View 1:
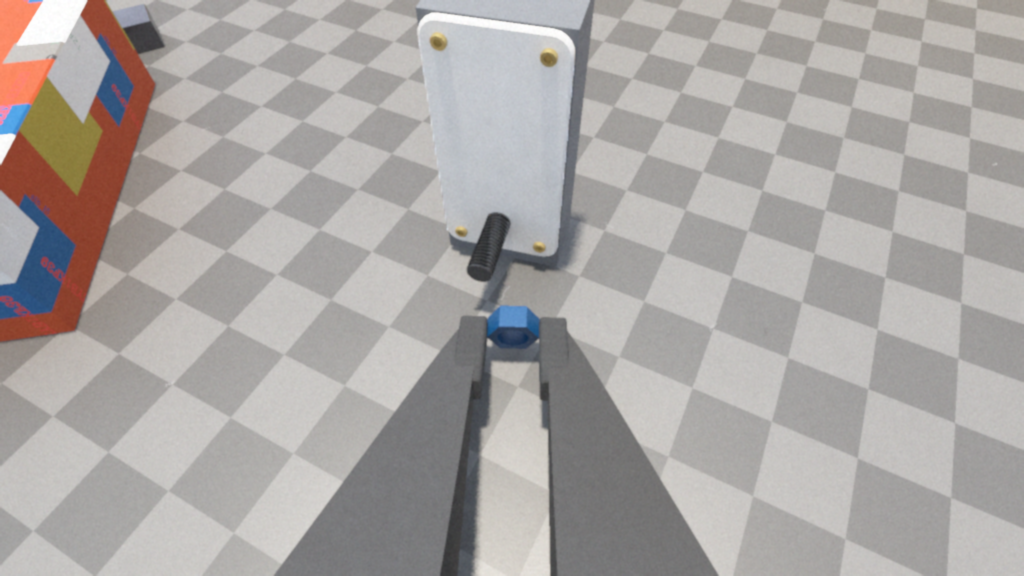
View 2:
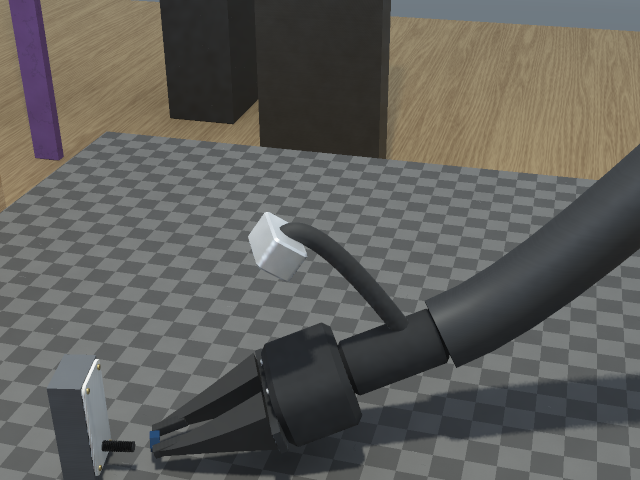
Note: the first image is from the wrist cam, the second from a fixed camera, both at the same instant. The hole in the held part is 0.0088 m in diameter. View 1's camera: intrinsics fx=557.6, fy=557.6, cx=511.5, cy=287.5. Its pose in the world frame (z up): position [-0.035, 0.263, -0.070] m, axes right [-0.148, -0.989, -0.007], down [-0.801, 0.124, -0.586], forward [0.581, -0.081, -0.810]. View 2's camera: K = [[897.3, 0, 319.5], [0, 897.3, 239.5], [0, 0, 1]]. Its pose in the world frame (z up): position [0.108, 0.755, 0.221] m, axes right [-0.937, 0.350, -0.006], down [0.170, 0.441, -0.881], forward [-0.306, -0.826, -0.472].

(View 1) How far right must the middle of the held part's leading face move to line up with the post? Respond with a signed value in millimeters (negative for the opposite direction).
-14
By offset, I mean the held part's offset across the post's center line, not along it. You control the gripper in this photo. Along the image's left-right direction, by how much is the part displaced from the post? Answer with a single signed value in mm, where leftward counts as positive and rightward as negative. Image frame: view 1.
-14 mm
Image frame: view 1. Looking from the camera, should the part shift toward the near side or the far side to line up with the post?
Near side
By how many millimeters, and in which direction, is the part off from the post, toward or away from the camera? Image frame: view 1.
3 mm away from the camera
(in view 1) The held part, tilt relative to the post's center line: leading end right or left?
Left
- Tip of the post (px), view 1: (478, 274)
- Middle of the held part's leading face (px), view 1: (513, 317)
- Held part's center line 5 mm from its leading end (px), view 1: (513, 332)
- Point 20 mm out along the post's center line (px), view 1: (456, 331)
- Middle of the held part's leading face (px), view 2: (150, 441)
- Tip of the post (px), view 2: (133, 446)
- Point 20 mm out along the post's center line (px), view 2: (162, 447)
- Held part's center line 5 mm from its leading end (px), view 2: (157, 441)
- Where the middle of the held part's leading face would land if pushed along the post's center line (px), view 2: (138, 441)
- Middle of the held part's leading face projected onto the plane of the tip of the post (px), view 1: (520, 295)
